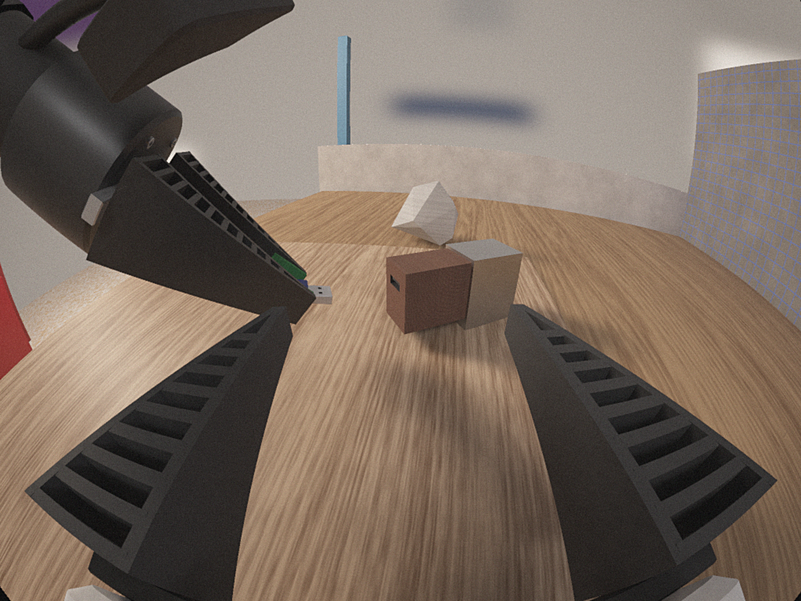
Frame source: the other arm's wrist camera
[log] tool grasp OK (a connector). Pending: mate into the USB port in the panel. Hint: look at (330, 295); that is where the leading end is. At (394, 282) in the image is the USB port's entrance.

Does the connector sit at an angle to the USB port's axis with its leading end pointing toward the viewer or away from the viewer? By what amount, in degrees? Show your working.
If it were straight, the connector would be seen about 81° from end-on
It's seen about 82° from end-on
Its back end leans 82 - 81 = 1° away from the viewer, so its leading end points toward the viewer
Answer: 1° toward
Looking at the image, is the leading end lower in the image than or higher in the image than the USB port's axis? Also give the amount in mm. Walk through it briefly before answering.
Leading end at (330, 295), USB port at (394, 282)
Gap along the axis ≈ 35.1 mm
Pushed straight in, it lands at (394, 282)
Its miss has a component of 0.3 px toward the top of the picture
Scale that way ≈ 1.86 px/mm
Offset = 0.3 / 1.86 = 0.2 mm
Answer: 0.2 mm higher
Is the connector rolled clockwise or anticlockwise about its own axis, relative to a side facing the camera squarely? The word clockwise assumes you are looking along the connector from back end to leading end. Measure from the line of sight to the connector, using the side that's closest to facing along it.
clockwise
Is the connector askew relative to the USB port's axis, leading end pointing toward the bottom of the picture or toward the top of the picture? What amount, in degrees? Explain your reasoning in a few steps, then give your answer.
Leading end at (330, 295)
10 mm back along its center line: (311, 294)
If it were straight, that would be at (311, 298)
The difference has a component of 4.7 px toward the top of the picture
At about 2.01 px/mm, that's 4.7 / 2.01 = 2.3 mm
Its back end leans asin(2.3 / 10) = 13° that way, so its leading end points toward the bottom of the picture
Answer: 13° down
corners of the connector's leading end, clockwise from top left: (330, 285), (332, 296), (331, 304), (329, 293)
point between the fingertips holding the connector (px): (300, 295)
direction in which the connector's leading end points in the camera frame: [0.93, 0.04, 0.37]
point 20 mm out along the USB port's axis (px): (359, 289)
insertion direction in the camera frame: [0.91, -0.19, 0.38]
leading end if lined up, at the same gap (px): (331, 295)
